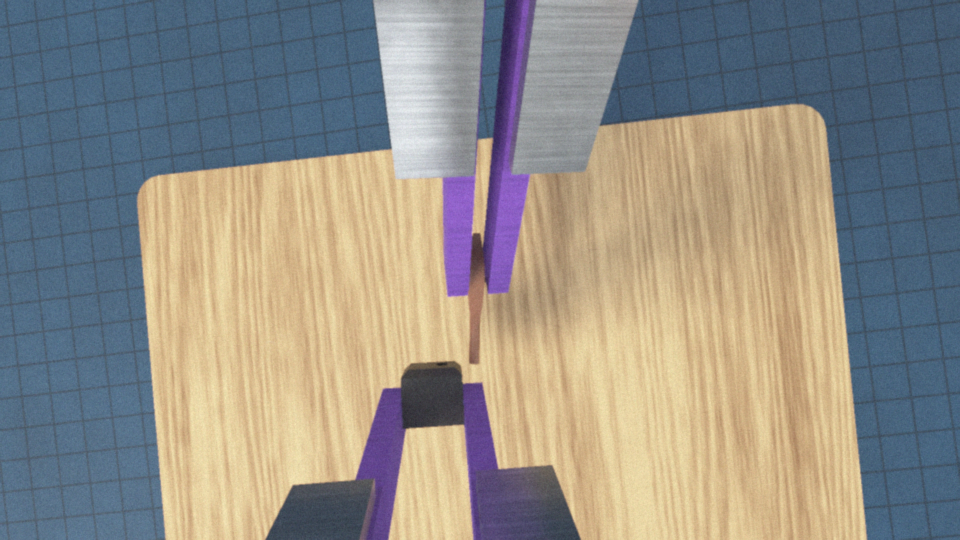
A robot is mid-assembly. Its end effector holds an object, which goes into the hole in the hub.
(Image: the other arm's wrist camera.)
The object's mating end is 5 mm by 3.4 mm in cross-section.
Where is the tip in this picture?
(474, 362)
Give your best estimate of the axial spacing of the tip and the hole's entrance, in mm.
0
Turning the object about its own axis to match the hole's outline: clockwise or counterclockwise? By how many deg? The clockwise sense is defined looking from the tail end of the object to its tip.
Can't tell exactly from this view: probably between 11.0 degrees clockwise and 20.0 degrees counterclockwise. A closer look or another angle would help.
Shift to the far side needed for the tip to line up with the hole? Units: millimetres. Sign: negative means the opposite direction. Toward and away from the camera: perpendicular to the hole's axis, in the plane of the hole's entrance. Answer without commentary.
2
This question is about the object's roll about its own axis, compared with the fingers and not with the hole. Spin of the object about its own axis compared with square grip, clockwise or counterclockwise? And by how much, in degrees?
Can't tell exactly from this view: somewhere between 29.0 degrees clockwise and 2.0 degrees counterclockwise. A closer look or another angle would help.
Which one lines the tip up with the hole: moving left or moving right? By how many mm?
11 mm left
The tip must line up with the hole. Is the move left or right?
left
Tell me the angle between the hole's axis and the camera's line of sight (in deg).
78.7
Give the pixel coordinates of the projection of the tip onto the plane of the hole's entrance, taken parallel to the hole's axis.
(474, 363)
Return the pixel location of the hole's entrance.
(441, 364)
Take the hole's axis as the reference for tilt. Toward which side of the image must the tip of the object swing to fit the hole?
Right
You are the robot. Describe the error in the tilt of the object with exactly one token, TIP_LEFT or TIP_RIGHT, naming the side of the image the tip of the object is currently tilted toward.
TIP_LEFT
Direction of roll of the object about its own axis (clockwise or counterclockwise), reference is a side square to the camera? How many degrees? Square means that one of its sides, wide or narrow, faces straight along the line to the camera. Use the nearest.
Can't tell exactly from this view: somewhere between 18.0 degrees clockwise and 13.0 degrees counterclockwise. I'd look again from closer, or from another side.
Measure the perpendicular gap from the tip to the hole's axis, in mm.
11
